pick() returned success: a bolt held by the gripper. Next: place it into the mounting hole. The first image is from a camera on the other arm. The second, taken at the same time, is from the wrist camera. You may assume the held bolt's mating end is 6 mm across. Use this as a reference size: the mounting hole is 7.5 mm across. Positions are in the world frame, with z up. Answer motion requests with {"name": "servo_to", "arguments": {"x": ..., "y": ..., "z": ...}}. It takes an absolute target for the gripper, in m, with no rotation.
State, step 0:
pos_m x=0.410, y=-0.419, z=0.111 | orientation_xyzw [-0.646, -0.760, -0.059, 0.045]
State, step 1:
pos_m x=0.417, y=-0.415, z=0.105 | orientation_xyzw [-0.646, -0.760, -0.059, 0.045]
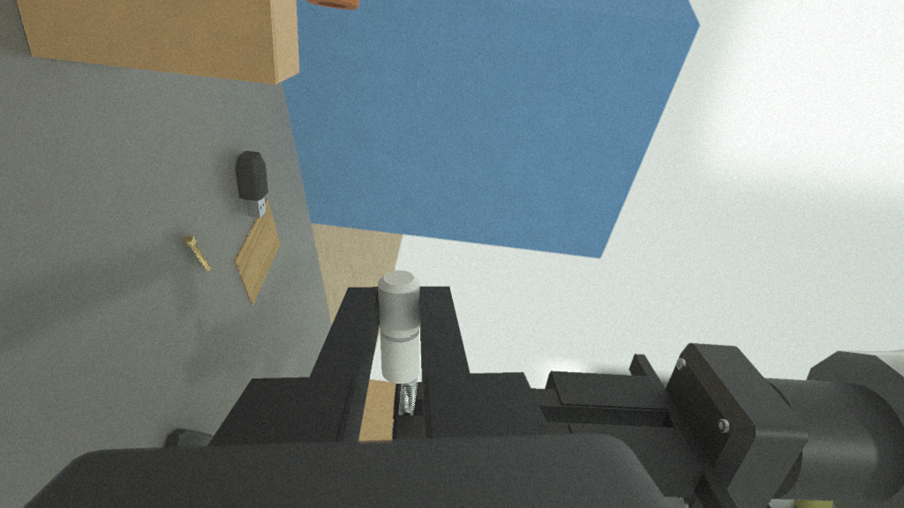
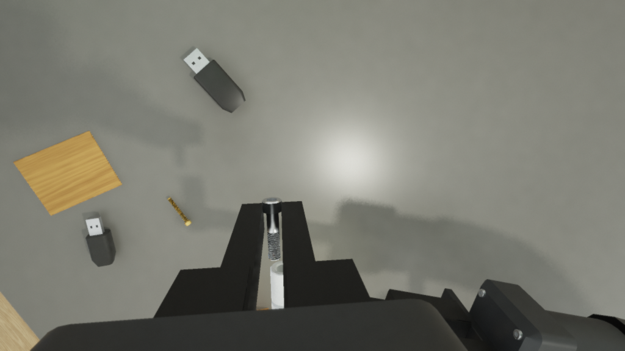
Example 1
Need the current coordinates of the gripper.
x=0.417, y=-0.415, z=0.105
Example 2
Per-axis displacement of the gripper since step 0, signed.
x=0.007, y=0.004, z=-0.006
